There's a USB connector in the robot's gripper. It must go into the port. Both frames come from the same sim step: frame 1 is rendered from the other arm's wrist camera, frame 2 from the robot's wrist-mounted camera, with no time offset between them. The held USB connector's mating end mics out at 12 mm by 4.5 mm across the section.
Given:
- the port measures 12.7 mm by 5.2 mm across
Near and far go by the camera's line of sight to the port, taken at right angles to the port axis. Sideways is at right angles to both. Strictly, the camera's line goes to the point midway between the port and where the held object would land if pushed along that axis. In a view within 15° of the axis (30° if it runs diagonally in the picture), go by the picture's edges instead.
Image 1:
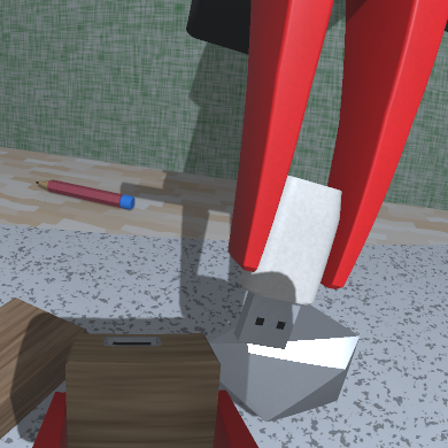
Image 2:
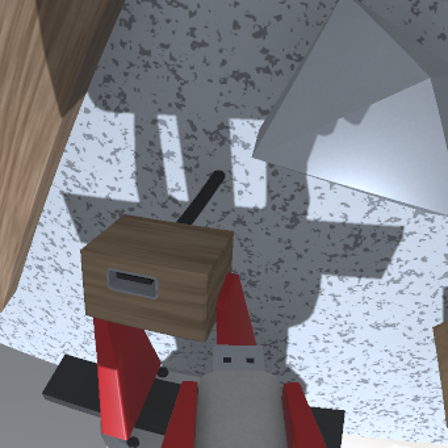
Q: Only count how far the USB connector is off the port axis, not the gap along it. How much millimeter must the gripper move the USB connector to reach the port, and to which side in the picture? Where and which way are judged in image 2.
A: 31.0 mm to the left

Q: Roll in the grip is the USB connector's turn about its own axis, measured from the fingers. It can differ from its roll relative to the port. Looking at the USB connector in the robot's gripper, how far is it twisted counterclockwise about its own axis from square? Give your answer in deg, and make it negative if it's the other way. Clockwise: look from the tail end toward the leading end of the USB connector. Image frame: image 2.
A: 0

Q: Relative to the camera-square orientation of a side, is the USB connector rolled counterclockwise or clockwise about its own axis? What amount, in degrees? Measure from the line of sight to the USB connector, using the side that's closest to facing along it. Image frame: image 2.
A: 4° clockwise

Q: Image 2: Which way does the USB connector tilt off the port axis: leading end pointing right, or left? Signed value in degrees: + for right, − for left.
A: -14

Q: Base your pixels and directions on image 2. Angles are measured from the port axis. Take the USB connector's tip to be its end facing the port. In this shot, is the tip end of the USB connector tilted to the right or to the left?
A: It's tilted to the left.
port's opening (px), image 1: [132, 341]
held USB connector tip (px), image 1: [259, 342]
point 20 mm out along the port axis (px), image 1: [133, 264]
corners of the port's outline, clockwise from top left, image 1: [106, 337], [156, 337], [158, 345], [106, 344]
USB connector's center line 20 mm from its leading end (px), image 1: [287, 260]
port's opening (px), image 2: [131, 283]
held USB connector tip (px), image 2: [237, 351]
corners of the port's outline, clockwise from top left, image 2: [108, 270], [155, 279], [155, 297], [109, 287]
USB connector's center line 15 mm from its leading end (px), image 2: [239, 394]
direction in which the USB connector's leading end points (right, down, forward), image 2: [-0.01, -0.26, 0.97]
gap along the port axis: 3.3 mm
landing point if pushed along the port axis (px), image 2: [240, 343]
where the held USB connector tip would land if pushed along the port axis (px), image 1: [257, 355]

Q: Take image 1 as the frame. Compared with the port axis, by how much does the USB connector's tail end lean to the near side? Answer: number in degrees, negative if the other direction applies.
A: 1

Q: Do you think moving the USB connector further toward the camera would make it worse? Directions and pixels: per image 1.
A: Yes

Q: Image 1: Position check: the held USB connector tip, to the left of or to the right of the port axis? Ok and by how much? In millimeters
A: 30.3 mm right
